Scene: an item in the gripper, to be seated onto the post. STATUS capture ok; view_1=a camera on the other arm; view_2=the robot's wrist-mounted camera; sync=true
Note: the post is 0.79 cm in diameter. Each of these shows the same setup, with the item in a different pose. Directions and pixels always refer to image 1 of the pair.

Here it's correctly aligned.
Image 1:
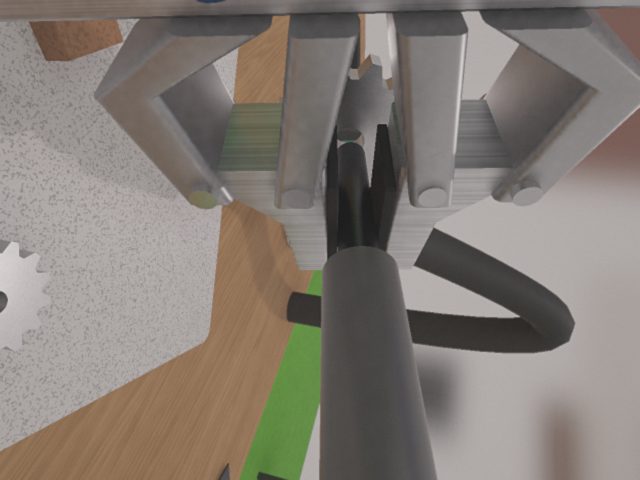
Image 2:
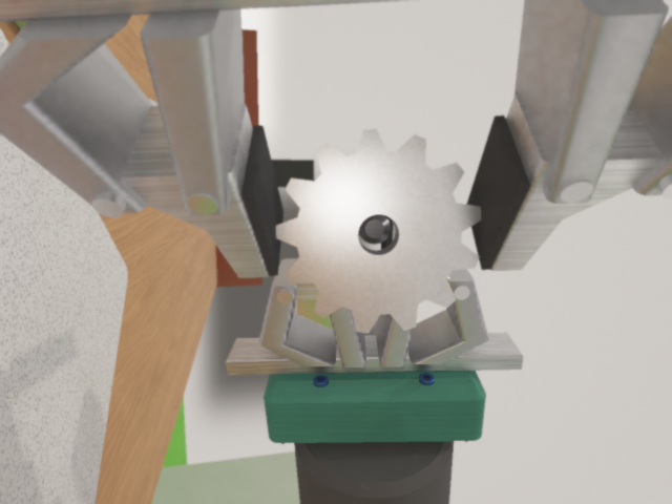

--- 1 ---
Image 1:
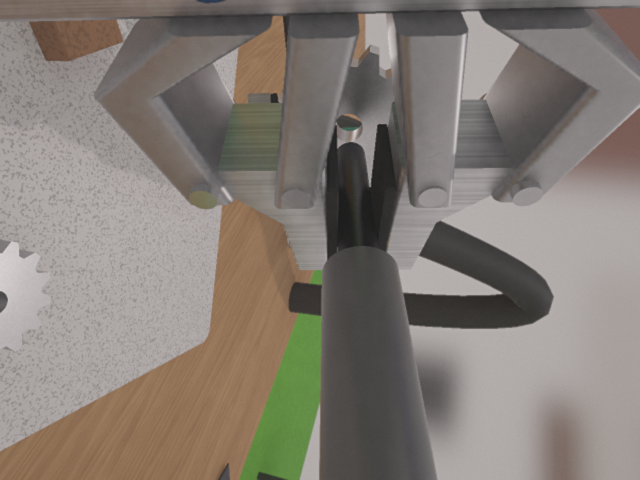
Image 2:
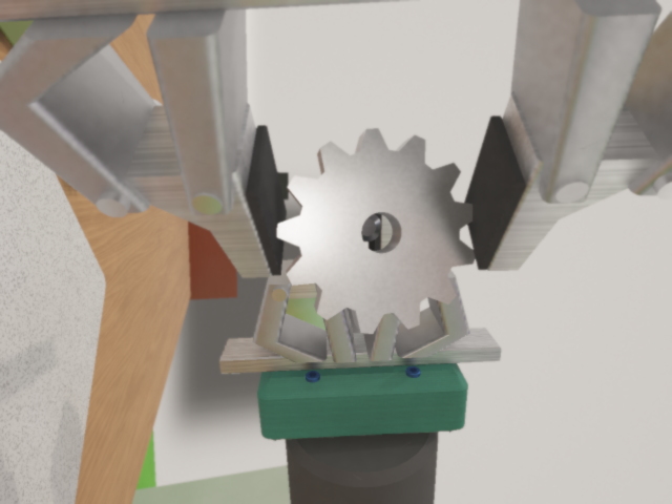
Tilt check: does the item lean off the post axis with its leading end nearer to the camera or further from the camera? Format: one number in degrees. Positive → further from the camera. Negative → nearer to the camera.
-3.0
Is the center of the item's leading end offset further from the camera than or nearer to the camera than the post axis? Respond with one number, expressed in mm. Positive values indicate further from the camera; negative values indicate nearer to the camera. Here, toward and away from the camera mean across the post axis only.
-0.3
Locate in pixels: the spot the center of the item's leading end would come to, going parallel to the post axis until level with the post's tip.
[349, 151]
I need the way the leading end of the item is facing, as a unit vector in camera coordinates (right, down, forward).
[-0.12, 0.63, -0.77]
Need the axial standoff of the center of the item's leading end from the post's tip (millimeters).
13.7

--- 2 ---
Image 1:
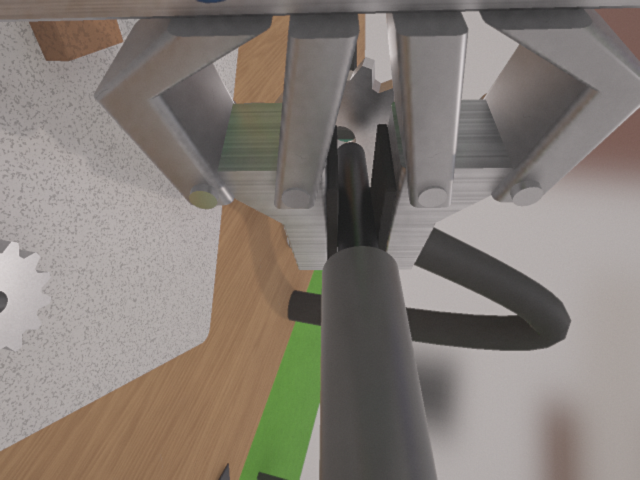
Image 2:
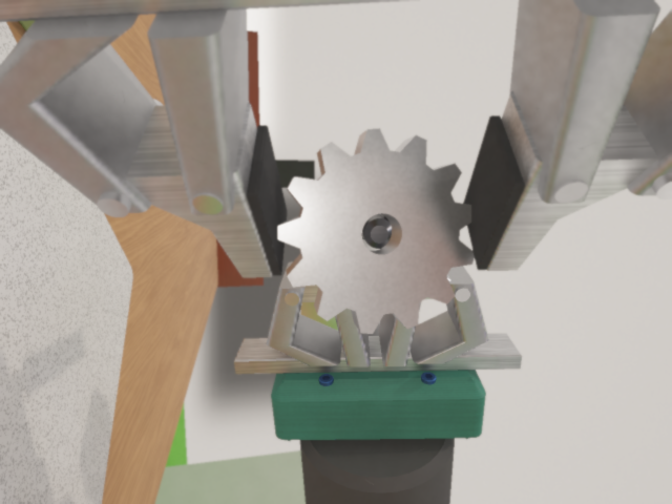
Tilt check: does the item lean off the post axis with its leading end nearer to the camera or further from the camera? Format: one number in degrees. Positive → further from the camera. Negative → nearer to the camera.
-2.0
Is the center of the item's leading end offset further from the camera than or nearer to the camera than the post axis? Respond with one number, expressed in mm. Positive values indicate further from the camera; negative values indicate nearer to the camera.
+1.6
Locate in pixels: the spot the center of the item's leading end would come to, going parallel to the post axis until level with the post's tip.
[341, 158]
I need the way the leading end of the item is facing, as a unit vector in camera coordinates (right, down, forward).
[-0.20, 0.64, -0.74]
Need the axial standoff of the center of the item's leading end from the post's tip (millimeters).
10.3

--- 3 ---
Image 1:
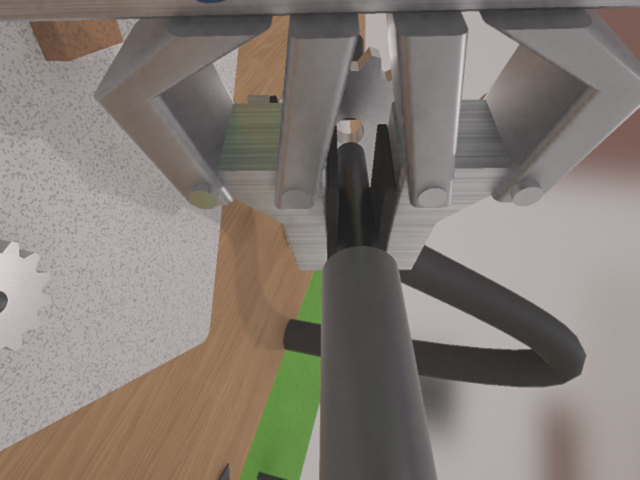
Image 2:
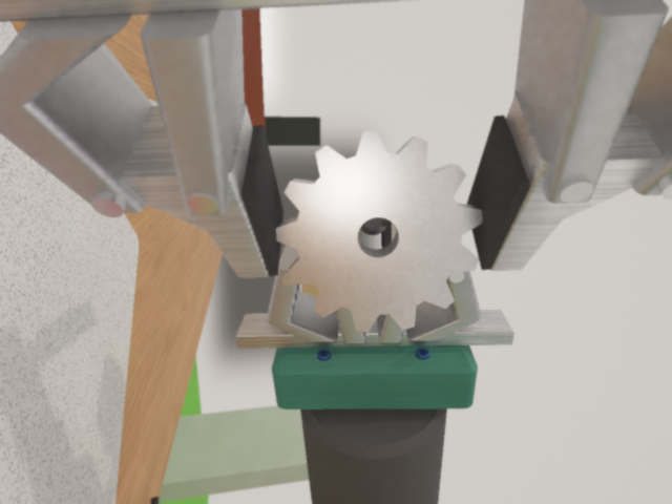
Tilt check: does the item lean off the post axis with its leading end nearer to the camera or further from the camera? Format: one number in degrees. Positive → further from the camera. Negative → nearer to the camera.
-0.2
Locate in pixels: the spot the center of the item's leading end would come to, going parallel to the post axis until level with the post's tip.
[351, 152]
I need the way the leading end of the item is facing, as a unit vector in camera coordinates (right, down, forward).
[-0.01, 0.66, -0.75]
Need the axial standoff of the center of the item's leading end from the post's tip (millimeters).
11.9

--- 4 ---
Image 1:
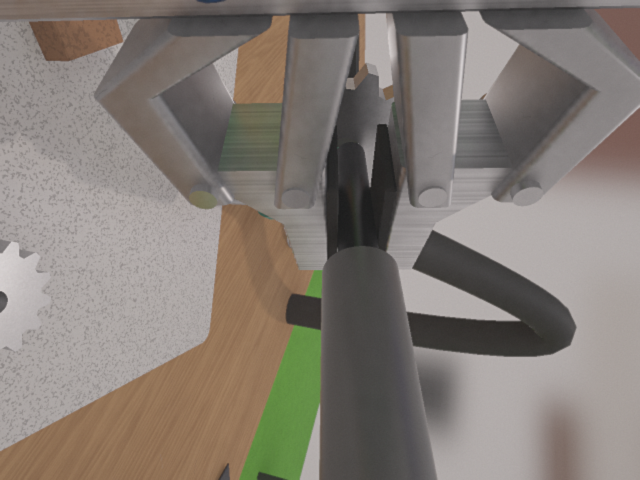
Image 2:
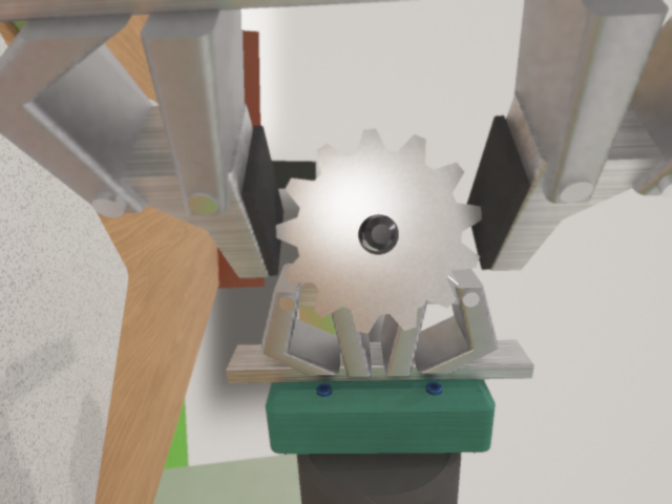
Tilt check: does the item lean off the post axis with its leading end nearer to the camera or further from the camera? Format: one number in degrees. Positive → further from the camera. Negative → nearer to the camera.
-0.3
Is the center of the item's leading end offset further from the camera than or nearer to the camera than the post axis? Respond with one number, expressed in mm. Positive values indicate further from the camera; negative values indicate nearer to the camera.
+0.7
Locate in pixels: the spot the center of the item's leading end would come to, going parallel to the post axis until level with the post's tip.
[345, 155]
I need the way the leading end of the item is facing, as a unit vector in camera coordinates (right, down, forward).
[-0.01, 0.66, -0.75]
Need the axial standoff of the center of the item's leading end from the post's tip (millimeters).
1.4
